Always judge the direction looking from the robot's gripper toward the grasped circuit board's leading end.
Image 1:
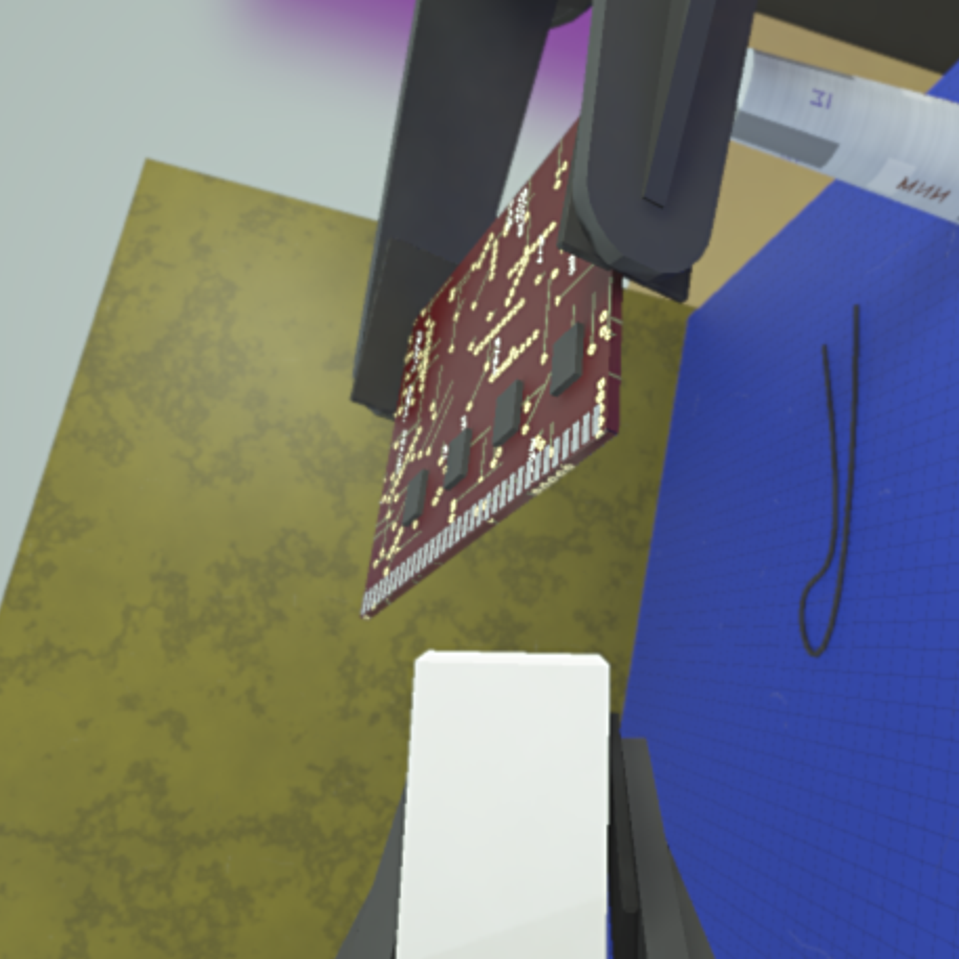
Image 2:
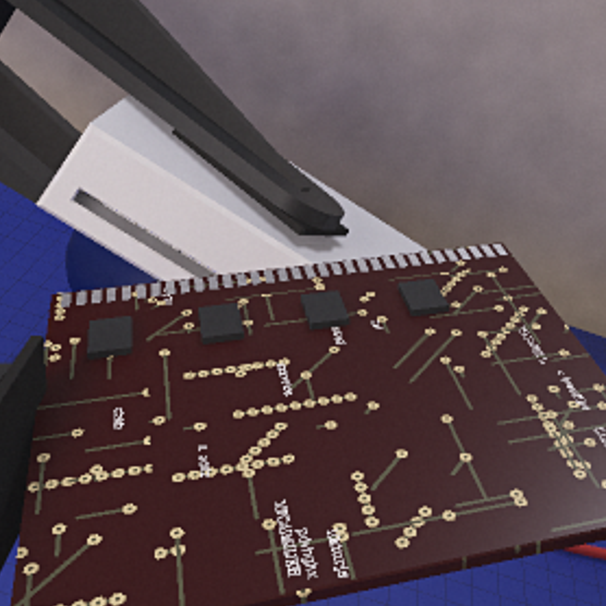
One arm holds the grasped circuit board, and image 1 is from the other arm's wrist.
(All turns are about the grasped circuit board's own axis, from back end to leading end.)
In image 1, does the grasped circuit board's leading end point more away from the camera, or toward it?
toward
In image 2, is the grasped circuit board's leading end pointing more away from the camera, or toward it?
away
